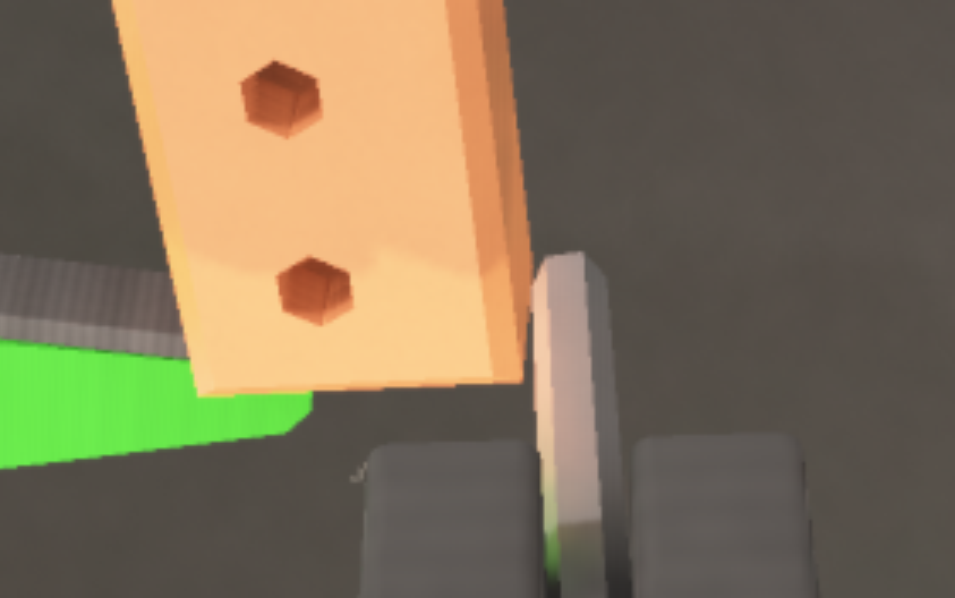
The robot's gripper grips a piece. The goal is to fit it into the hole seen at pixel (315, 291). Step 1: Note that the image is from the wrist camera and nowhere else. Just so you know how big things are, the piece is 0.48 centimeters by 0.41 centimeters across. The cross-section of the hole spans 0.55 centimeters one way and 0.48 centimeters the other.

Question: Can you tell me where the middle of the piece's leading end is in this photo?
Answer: [569, 280]
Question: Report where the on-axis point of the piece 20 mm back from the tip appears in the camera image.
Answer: [579, 453]
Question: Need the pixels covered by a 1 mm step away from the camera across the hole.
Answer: 12.8
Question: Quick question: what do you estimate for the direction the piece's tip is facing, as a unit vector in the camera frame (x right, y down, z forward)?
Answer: [-0.04, -0.60, 0.80]
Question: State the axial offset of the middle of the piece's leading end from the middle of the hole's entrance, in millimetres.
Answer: 3.5
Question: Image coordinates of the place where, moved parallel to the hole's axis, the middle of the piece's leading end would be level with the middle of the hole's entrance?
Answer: [571, 250]
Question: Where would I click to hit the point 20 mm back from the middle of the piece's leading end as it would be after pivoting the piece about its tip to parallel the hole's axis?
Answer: [555, 469]
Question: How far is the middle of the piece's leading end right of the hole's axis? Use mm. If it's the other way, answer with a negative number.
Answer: +16.0
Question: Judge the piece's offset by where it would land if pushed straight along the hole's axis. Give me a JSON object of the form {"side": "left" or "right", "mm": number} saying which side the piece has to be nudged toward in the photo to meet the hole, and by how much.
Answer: {"side": "left", "mm": 16.0}
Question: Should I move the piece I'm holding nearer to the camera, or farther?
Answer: I should move it farther.
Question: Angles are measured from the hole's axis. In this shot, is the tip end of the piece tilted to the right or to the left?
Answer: It's tilted to the left.
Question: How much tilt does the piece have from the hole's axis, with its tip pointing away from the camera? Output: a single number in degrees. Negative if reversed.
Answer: +3.9
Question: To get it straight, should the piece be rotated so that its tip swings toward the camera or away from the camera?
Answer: Toward the camera
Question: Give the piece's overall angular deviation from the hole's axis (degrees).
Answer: 5.2
